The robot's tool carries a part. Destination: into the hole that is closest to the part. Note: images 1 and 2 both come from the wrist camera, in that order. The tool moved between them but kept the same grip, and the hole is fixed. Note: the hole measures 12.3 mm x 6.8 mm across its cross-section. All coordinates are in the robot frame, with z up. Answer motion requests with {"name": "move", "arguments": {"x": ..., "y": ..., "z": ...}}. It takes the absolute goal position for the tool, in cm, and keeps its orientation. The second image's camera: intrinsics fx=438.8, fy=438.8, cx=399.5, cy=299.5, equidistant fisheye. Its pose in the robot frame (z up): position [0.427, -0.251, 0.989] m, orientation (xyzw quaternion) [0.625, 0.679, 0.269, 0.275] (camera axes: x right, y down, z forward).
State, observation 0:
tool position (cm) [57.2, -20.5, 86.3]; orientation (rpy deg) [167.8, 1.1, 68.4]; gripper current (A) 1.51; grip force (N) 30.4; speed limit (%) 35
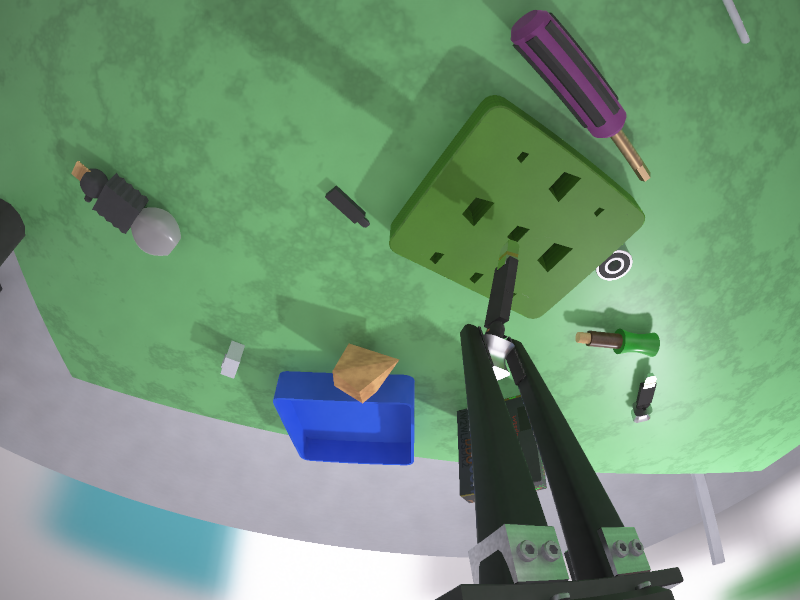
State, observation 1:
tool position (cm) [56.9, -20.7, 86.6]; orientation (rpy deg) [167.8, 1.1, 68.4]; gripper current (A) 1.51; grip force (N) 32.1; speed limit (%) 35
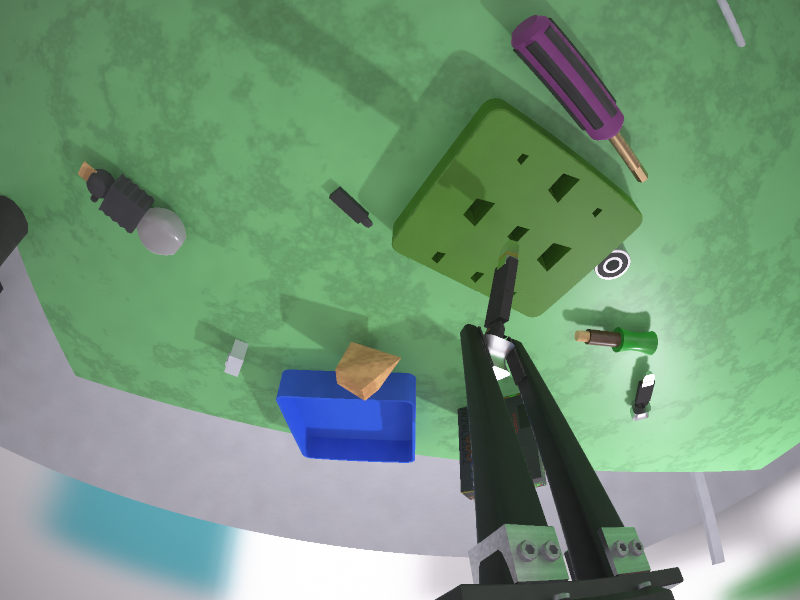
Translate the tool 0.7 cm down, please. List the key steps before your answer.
Now at [56.9, -20.7, 86.6]
Move by [0.0, 0.0, -0.7]
x: 56.9 + 0.0 = 56.9
y: -20.7 + 0.0 = -20.7
z: 86.6 - 0.7 = 85.9
Final answer: {"name": "move", "arguments": {"x": 56.9, "y": -20.7, "z": 85.9}}

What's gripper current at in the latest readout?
1.51 A

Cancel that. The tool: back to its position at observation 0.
{"name": "move", "arguments": {"x": 57.2, "y": -20.5, "z": 86.3}}
